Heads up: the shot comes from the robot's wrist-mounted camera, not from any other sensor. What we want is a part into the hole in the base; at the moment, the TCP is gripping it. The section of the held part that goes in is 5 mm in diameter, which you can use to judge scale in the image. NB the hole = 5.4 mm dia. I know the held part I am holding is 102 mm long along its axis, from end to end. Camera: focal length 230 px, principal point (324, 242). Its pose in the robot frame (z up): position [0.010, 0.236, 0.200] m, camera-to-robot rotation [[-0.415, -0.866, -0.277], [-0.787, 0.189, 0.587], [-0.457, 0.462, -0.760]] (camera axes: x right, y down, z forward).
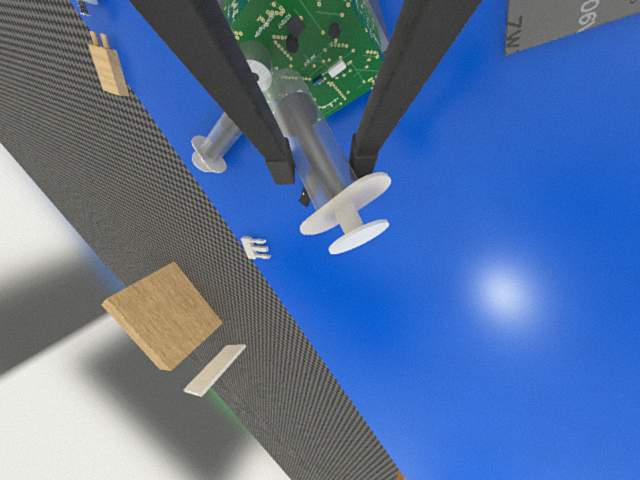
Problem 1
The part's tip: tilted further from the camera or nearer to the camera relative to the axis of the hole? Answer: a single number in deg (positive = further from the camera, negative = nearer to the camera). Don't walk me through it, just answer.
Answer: 7

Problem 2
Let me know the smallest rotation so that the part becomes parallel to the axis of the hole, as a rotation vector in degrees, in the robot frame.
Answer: [-11, 12, -14]

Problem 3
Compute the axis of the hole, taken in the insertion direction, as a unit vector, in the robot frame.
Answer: [0.79, 0.00, -0.61]

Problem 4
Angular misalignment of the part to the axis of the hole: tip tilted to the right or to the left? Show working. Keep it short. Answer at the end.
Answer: Tip at (273, 70)
50 mm back along its center line: (310, 144)
If it were straight, that would be at (273, 153)
The difference has a component of 36.6 px to the right
At about 2.13 px/mm, that's 36.6 / 2.13 = 17.2 mm
Its back end leans asin(17.2 / 50) = 20° that way, so its tip points to the left
So: left

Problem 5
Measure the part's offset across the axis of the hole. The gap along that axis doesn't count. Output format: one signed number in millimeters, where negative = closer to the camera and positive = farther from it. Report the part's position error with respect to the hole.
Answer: -6.7

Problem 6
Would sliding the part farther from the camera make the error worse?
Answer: No

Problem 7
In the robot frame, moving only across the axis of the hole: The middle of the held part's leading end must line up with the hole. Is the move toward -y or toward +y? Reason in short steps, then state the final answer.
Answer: Move to the right ≈ -9.7 mm, along [-0.49, -0.60, -0.63]
Move further from the camera ≈ 6.7 mm, along [-0.37, 0.80, -0.48]
y: -9.7 × -0.6 + 6.7 × 0.8 = 11.2 mm
So: +y
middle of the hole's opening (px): (254, 77)
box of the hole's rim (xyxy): [249, 72, 259, 81]
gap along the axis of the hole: 0.9 mm
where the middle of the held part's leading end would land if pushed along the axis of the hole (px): (273, 69)
